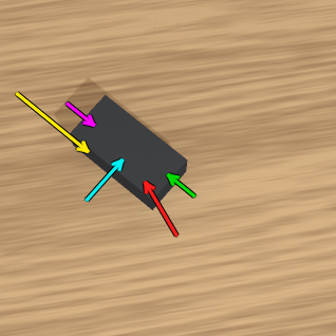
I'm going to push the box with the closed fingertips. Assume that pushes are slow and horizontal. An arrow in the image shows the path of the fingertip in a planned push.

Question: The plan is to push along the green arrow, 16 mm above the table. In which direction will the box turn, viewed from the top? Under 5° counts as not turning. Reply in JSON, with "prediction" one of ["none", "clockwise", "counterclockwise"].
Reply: {"prediction": "none"}
